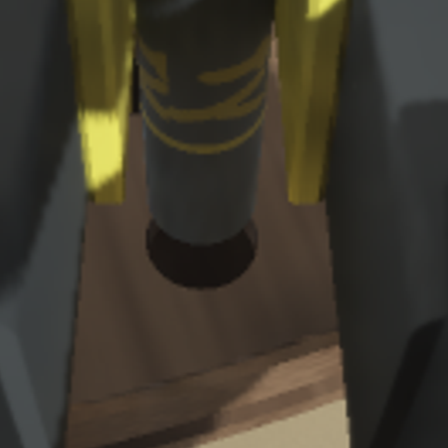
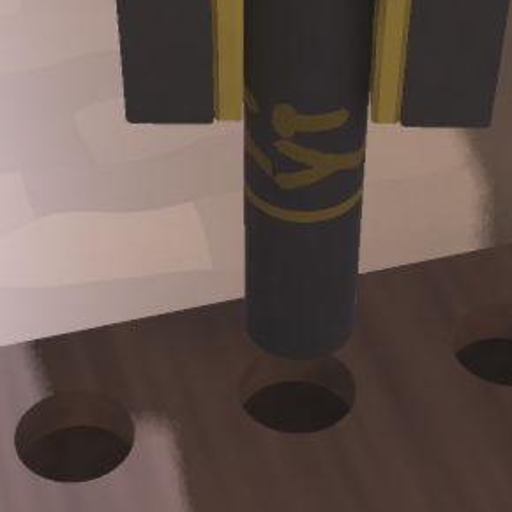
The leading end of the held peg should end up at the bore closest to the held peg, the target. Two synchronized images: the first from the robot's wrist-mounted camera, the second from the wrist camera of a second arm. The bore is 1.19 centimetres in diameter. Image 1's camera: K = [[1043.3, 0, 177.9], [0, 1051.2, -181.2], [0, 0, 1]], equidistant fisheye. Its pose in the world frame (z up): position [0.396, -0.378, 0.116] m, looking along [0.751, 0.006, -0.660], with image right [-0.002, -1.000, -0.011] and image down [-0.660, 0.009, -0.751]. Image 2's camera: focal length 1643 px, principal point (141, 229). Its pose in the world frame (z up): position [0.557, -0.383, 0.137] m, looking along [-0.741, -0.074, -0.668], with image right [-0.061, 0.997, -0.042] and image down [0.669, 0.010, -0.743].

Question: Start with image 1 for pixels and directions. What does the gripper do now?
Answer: It's lined up and straight, so slide it straight in.
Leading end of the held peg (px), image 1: (201, 196)
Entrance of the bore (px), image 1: (201, 238)
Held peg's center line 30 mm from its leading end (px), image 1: (205, 6)
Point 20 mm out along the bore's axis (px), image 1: (203, 142)
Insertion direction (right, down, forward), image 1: [0.01, 0.75, 0.66]
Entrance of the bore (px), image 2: (296, 388)
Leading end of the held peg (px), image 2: (299, 320)
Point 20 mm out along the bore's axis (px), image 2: (301, 241)
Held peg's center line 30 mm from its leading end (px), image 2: (307, 67)
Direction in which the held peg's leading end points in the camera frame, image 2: [0.04, 0.74, 0.67]
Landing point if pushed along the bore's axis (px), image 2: (297, 388)
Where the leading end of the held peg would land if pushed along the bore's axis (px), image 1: (201, 238)
